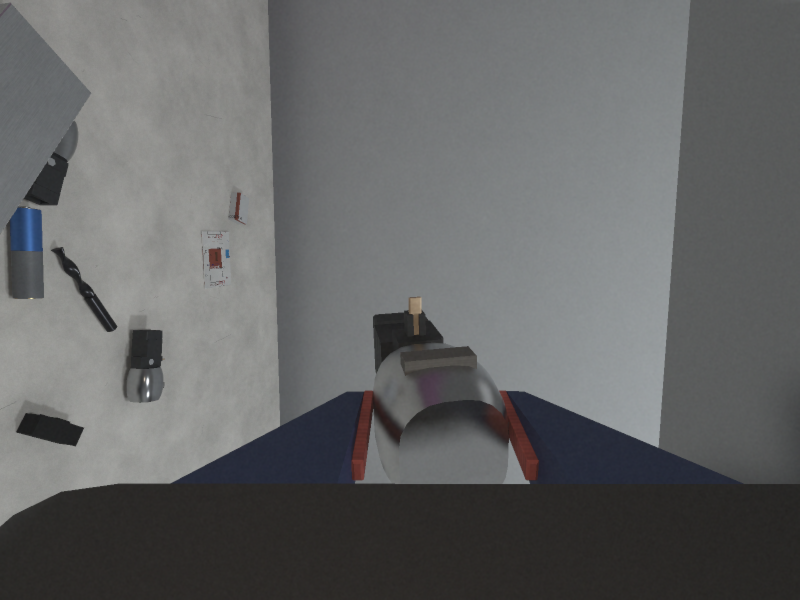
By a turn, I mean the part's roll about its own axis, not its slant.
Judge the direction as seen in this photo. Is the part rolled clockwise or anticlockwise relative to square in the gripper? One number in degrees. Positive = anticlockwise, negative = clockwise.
2
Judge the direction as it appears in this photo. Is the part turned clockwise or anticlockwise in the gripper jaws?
anticlockwise
